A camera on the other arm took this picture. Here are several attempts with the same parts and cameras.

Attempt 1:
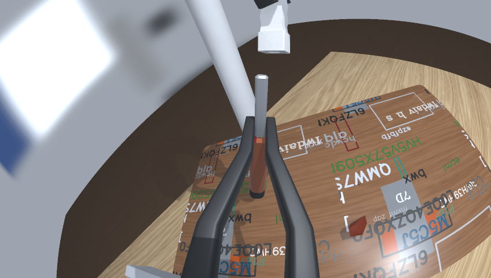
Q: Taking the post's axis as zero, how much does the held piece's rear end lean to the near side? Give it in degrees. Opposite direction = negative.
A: -21
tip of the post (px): [261, 75]

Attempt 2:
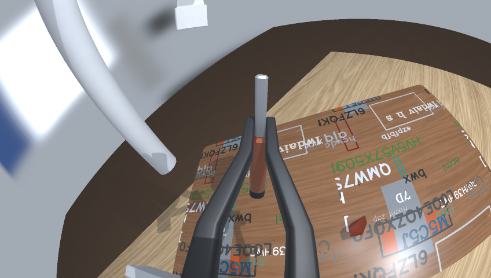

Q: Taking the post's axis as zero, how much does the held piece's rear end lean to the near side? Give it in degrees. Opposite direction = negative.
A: -5

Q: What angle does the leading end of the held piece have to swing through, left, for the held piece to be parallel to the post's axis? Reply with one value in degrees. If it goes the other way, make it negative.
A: -1
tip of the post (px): [261, 75]
